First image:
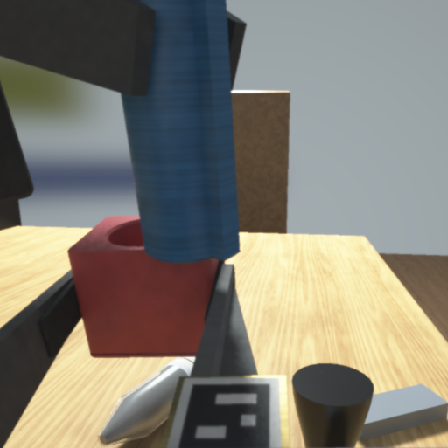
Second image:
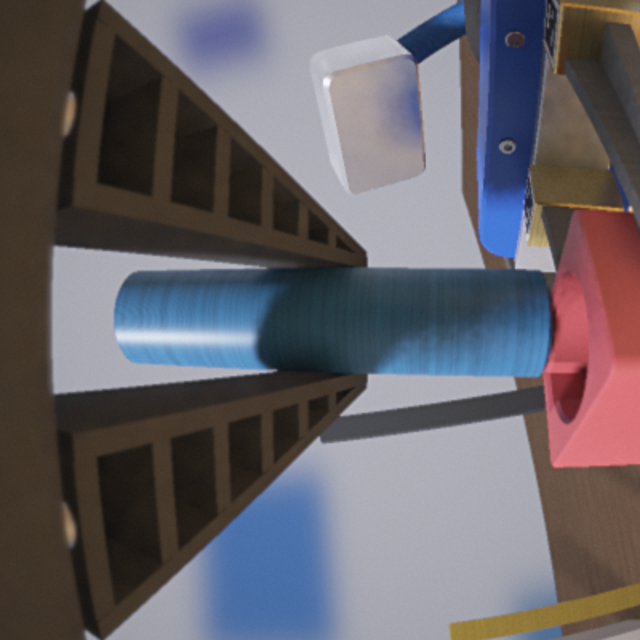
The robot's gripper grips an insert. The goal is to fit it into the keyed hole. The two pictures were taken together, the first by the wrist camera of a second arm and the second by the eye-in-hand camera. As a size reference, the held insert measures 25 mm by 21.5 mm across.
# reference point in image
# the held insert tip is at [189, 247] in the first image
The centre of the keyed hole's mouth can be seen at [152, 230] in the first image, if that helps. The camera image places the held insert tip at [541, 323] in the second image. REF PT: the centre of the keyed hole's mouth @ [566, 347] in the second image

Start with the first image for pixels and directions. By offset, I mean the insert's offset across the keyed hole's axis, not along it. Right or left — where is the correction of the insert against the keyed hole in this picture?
Left

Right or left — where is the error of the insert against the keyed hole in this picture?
Right

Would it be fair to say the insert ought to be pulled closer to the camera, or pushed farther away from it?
pushed

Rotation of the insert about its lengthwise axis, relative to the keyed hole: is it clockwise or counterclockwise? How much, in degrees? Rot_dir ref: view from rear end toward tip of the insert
35° clockwise
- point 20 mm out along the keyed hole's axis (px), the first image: [142, 158]
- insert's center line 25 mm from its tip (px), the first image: [178, 144]
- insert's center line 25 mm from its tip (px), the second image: [418, 321]
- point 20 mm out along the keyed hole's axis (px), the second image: [448, 347]
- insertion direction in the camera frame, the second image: [0.98, 0.01, -0.18]
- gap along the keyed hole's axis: 0.2 mm
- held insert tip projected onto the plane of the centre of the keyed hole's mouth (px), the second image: [542, 323]
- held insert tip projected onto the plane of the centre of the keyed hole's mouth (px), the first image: [189, 248]

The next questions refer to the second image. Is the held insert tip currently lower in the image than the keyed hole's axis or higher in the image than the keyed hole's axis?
higher

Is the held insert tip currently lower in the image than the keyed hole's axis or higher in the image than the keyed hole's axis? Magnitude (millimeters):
4.4 mm higher
